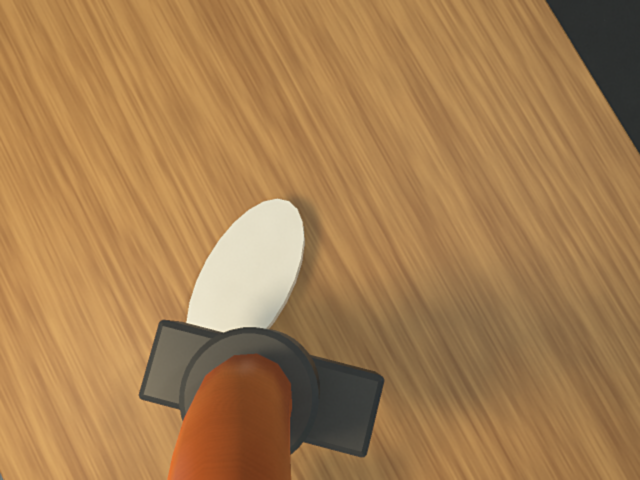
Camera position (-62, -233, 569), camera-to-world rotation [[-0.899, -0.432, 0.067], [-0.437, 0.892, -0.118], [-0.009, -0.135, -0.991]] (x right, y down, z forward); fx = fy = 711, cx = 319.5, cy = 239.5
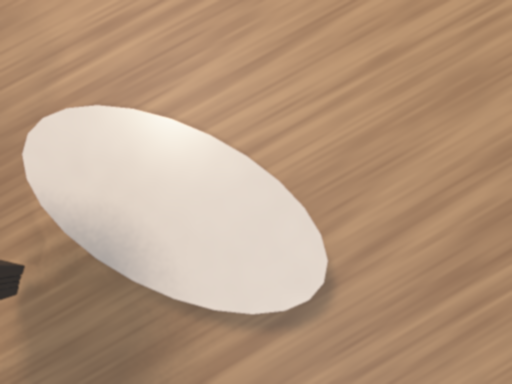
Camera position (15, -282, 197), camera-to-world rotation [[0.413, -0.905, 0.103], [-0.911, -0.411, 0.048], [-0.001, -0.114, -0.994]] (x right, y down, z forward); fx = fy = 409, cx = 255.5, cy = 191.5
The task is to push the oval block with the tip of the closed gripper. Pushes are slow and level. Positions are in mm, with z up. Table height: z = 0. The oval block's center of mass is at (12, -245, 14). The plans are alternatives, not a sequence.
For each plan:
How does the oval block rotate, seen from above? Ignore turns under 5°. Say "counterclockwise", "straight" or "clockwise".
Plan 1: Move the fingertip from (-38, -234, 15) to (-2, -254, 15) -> counterclockwise
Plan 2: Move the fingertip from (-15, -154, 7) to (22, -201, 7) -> clockwise
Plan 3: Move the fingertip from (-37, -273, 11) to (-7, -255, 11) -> straight
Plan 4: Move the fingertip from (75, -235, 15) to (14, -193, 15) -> counterclockwise
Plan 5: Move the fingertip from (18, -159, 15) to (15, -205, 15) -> straight
